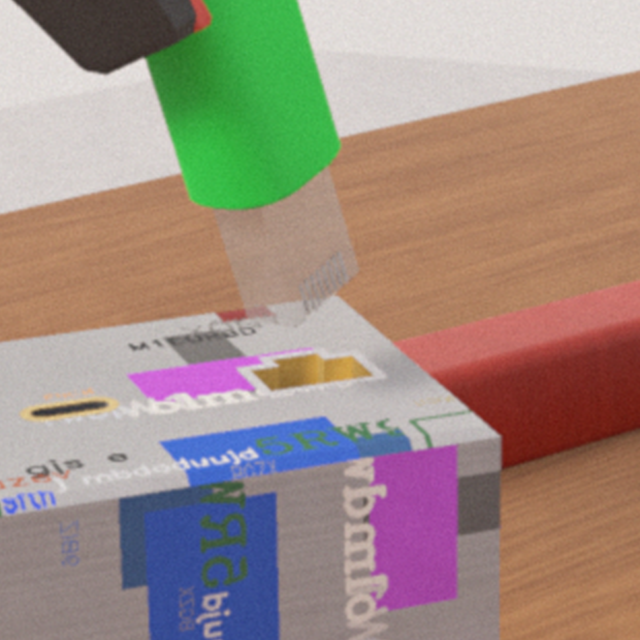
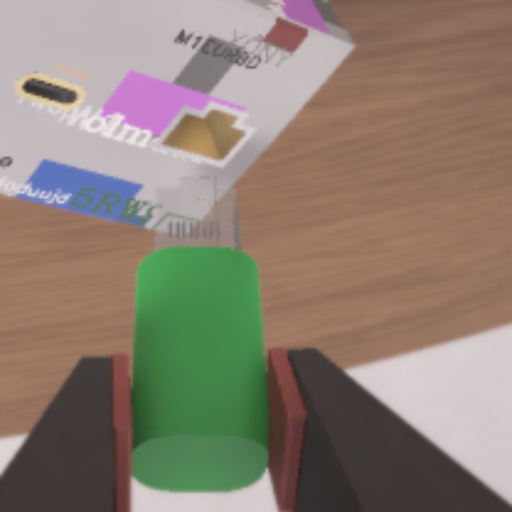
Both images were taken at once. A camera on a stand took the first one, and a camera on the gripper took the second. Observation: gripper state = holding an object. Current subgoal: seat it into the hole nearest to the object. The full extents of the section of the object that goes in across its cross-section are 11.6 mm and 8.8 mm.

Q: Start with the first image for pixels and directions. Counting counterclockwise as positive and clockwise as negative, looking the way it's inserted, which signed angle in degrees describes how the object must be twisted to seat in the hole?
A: -32°
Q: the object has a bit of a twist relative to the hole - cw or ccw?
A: ccw
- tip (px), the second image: (195, 203)
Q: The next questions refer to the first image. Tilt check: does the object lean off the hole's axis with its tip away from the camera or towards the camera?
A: away
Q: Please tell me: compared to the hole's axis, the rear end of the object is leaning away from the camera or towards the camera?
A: towards
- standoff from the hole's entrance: 10.4 mm
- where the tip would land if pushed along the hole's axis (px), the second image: (177, 153)
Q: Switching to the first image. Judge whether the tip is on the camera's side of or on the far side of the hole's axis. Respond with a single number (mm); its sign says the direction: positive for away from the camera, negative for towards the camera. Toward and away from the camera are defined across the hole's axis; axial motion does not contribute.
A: -4.8
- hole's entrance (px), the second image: (204, 137)
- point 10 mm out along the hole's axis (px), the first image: (310, 286)
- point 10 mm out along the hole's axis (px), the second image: (223, 186)
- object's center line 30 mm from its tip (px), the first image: (226, 44)
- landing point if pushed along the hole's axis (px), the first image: (306, 389)
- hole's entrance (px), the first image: (312, 373)
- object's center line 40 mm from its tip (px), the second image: (198, 433)
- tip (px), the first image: (305, 298)
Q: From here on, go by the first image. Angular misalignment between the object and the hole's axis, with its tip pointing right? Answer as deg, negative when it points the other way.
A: 15
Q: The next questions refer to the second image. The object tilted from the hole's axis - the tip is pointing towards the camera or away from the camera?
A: away
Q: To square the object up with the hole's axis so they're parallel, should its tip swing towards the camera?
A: yes
